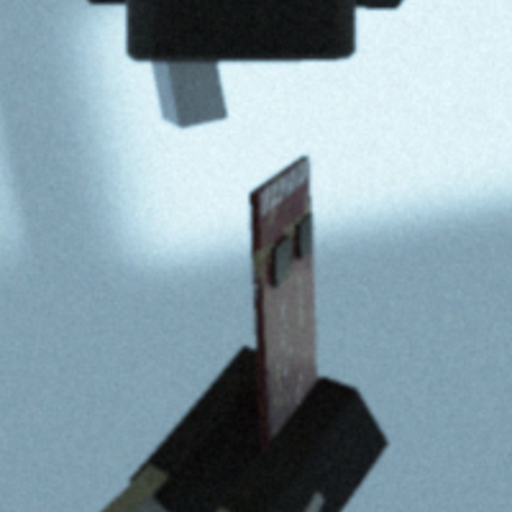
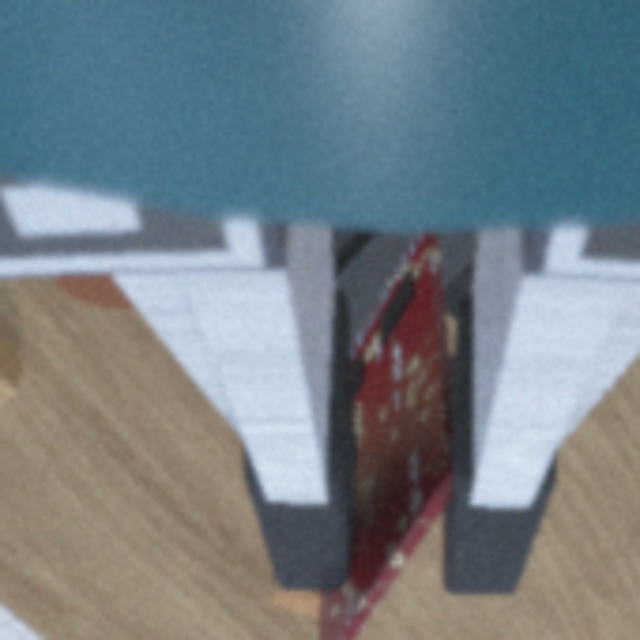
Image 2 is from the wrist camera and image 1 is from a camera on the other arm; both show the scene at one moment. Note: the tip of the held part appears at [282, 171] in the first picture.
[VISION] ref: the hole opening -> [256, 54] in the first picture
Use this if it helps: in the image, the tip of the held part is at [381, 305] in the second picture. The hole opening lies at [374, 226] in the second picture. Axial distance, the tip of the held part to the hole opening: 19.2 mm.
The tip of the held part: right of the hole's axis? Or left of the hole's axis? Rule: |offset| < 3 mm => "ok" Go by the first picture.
right
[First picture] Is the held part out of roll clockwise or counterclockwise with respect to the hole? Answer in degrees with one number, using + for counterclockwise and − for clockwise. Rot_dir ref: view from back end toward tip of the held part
13
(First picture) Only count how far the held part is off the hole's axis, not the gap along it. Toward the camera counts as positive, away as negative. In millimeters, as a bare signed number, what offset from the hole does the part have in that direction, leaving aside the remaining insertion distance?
-1.9
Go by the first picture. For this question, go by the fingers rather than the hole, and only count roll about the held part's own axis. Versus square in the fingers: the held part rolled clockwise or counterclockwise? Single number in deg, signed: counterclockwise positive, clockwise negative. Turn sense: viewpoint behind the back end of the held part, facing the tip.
-26
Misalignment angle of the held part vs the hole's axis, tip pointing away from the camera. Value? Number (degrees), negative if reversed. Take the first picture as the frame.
0
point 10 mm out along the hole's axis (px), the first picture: [257, 117]
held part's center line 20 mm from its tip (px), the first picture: [287, 286]
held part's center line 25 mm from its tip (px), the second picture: [382, 399]
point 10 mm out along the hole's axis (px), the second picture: [372, 252]
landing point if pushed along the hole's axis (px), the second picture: [383, 250]
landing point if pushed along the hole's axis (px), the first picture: [281, 53]
